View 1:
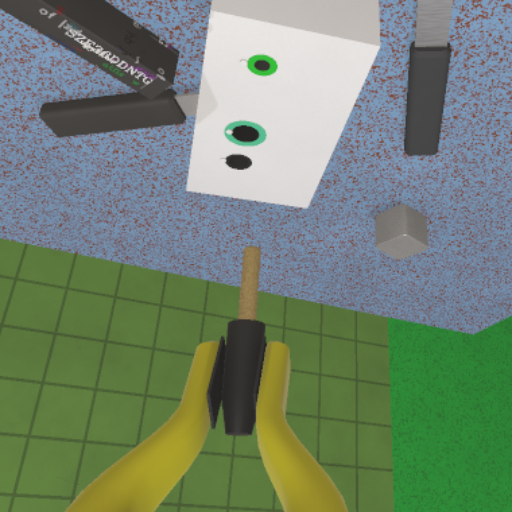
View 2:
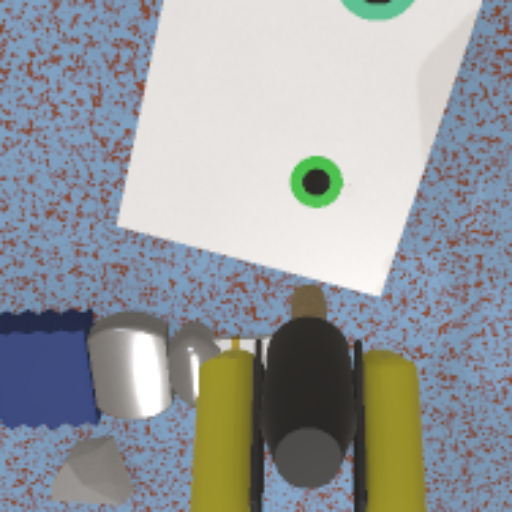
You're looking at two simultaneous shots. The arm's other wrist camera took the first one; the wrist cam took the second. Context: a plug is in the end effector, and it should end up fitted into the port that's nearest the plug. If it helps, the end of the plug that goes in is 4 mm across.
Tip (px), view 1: [252, 247]
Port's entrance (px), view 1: [262, 65]
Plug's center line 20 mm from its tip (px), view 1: [246, 333]
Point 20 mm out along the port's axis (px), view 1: [256, 123]
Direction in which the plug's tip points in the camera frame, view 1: [0.00, -0.89, 0.45]
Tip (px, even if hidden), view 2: [308, 299]
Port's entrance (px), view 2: [316, 182]
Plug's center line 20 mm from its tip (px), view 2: [308, 364]
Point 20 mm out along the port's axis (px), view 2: [317, 226]
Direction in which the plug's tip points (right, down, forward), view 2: [0.00, -0.41, 0.91]
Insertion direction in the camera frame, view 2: [0.00, -0.50, 0.86]
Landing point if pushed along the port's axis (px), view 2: [308, 158]
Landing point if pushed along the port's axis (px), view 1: [268, 74]

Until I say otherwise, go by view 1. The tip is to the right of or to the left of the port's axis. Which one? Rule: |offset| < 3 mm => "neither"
neither

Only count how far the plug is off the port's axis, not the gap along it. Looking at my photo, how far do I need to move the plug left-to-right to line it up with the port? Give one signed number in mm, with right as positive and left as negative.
-1.9 mm

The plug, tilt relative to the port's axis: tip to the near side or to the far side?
Near side

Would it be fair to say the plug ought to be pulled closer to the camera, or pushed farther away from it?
pulled

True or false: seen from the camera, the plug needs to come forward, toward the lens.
True

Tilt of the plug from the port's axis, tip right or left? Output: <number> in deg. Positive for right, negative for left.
-1
